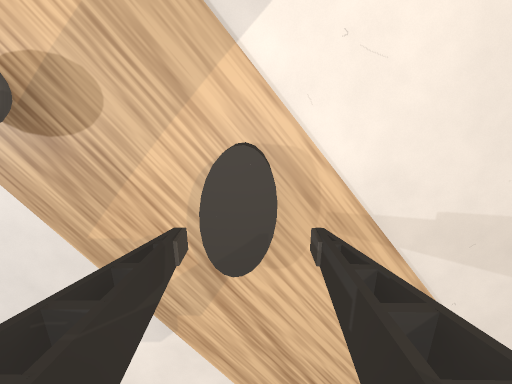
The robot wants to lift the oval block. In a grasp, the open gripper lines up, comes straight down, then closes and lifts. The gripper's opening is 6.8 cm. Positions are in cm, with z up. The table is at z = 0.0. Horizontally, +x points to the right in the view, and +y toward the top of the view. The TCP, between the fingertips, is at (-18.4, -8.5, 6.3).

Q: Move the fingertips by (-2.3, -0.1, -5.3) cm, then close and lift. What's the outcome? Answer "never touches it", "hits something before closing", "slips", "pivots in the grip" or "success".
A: hits something before closing
